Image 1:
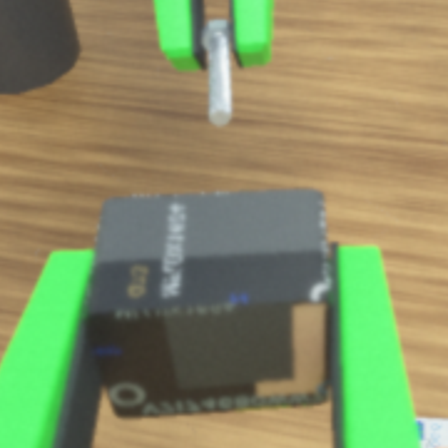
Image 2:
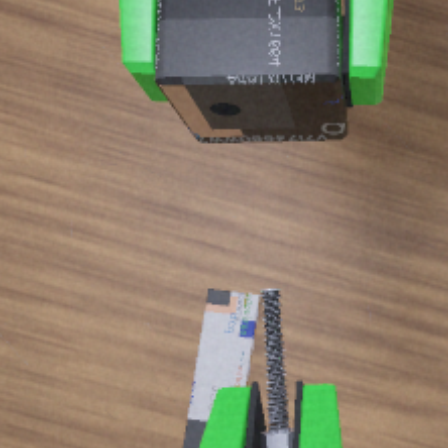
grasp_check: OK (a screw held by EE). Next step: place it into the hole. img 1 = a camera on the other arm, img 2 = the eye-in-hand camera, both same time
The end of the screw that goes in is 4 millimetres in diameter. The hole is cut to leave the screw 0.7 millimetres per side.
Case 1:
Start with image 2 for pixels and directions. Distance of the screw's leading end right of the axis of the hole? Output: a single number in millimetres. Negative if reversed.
8.3

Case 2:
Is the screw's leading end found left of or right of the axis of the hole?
right

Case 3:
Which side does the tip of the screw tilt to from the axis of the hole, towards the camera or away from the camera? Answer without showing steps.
towards

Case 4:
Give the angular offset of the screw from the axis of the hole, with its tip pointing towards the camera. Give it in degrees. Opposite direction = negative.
7

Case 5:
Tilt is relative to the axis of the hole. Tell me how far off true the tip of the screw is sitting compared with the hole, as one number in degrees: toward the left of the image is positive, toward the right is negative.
4°

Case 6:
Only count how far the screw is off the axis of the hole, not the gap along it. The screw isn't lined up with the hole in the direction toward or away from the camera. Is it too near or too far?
Too far

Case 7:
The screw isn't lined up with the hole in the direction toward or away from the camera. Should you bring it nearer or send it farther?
Nearer

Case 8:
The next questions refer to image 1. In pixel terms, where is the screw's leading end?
(220, 117)

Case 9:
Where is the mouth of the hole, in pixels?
(258, 233)

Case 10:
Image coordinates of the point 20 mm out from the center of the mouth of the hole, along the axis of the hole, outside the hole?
(258, 135)

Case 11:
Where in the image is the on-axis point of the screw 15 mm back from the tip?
(219, 69)

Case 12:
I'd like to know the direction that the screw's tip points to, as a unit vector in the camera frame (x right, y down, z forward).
[0.15, 0.58, -0.80]

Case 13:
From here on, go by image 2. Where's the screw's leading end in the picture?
(270, 289)

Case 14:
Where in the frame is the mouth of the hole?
(225, 109)

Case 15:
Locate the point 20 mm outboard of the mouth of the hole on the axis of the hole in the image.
(223, 218)

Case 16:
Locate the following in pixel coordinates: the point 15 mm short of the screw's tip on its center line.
(275, 373)

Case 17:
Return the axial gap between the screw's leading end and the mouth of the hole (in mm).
31.5

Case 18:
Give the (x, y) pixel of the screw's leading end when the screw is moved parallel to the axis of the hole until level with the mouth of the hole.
(271, 124)

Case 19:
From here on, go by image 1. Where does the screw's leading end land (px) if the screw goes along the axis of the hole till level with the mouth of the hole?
(214, 264)
